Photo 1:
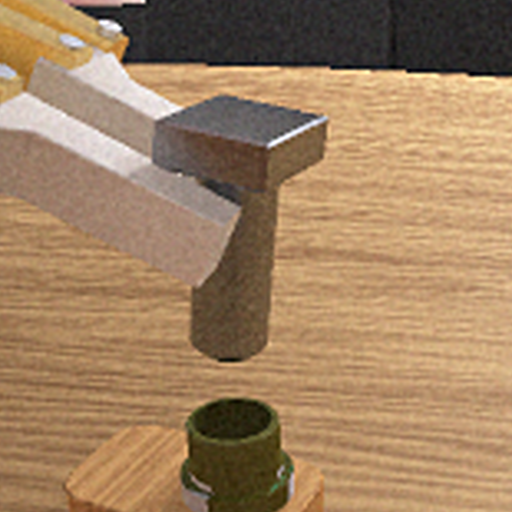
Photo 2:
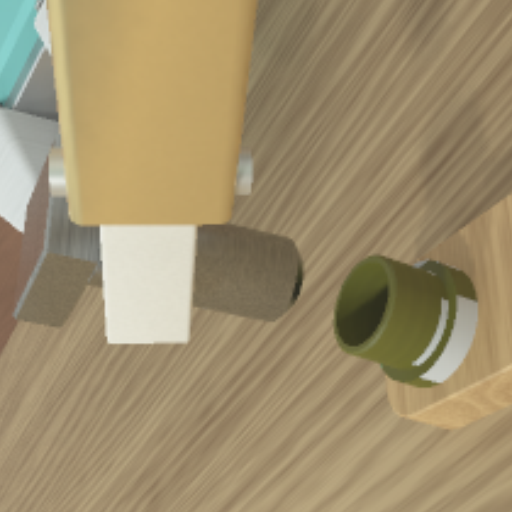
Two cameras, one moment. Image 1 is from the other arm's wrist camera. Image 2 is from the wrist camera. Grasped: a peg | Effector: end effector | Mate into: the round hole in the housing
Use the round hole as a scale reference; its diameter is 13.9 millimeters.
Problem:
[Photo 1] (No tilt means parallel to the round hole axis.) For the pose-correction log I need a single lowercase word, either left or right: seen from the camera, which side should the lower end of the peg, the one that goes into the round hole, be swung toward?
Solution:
right
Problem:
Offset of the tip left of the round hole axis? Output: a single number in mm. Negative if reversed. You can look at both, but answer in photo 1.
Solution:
0
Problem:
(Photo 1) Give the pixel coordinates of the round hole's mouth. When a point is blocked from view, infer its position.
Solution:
(232, 419)
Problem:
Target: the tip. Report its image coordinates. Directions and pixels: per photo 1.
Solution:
(228, 349)
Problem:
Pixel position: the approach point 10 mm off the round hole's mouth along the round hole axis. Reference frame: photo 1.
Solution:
(228, 367)
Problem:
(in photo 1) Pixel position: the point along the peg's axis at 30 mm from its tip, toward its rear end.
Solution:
(238, 177)
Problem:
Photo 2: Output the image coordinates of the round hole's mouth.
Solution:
(361, 303)
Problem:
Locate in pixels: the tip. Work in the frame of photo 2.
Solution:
(289, 282)
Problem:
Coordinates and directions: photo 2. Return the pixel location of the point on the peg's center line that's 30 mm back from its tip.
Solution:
(100, 240)
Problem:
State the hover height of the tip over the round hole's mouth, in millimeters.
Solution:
13 mm
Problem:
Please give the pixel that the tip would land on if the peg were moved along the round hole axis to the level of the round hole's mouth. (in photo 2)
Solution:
(361, 305)
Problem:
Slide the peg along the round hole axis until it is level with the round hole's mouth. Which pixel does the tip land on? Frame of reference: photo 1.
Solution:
(233, 418)
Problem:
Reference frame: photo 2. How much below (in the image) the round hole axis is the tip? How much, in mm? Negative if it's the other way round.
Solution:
0
